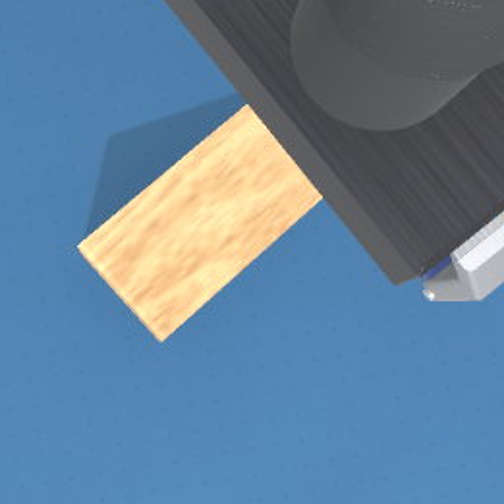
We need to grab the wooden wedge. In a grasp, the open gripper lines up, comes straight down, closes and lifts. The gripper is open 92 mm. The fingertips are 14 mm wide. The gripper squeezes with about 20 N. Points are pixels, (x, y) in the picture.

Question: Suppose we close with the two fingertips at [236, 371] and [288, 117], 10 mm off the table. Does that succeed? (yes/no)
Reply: no
